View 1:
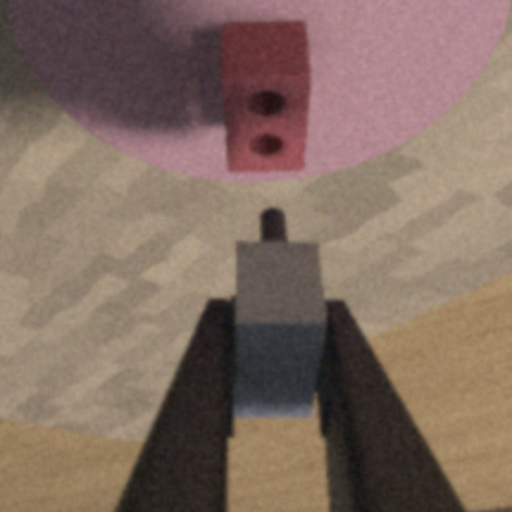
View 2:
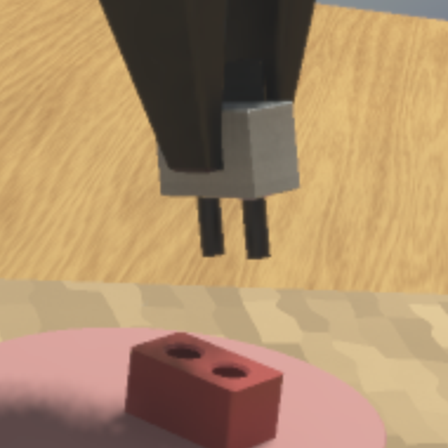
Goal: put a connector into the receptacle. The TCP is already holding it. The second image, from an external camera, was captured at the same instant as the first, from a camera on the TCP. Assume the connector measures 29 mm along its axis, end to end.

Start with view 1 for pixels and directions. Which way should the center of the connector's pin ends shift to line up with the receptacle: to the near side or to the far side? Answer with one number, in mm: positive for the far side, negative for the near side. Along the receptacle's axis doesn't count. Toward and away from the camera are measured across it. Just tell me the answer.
-4.2
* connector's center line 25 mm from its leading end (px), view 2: (224, 128)
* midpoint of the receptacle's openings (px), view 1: (266, 127)
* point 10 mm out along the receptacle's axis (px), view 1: (267, 169)
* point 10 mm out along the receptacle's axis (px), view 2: (212, 313)
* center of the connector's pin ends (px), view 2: (235, 255)
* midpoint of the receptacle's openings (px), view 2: (206, 360)
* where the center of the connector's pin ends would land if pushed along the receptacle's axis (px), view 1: (266, 142)
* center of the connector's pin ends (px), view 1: (271, 241)
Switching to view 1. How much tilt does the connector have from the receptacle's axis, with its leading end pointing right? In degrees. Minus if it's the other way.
0
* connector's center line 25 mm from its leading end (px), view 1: (276, 351)
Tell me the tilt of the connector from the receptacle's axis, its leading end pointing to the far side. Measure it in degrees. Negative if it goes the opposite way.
14
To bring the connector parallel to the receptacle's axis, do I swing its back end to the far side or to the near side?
far side
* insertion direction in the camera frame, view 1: [-0.02, -0.87, 0.49]
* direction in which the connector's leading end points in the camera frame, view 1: [-0.01, -0.73, 0.69]
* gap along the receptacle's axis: 23.1 mm
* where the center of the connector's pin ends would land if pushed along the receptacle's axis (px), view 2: (223, 366)
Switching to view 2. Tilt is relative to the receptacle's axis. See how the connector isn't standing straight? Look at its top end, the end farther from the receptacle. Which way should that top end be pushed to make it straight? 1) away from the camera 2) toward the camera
2
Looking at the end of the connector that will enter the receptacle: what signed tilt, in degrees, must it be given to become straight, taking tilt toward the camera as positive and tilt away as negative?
-9°
